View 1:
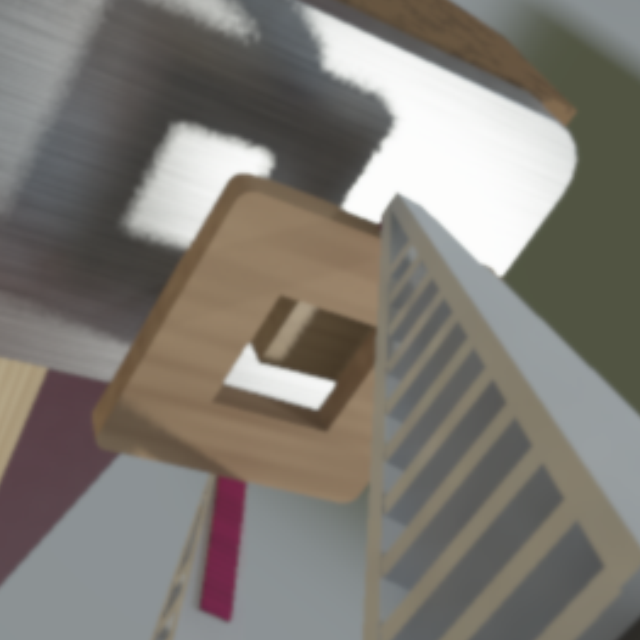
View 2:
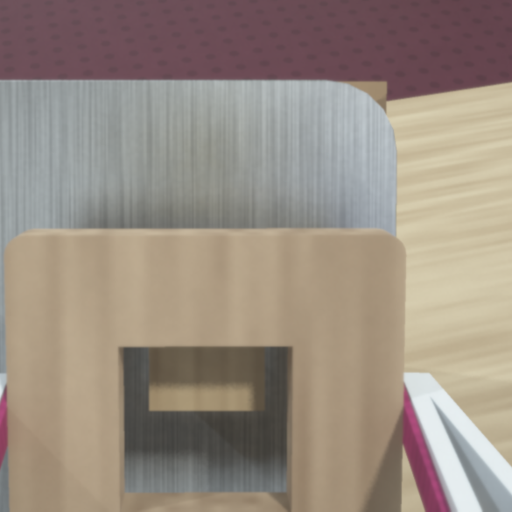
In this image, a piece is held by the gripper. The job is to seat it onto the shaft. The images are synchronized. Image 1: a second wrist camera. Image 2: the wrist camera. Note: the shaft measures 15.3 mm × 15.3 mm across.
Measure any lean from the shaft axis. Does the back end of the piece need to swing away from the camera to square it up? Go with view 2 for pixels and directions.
No
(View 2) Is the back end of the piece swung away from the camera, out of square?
Yes
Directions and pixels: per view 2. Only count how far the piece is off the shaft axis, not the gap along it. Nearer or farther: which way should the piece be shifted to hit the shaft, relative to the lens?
Nearer
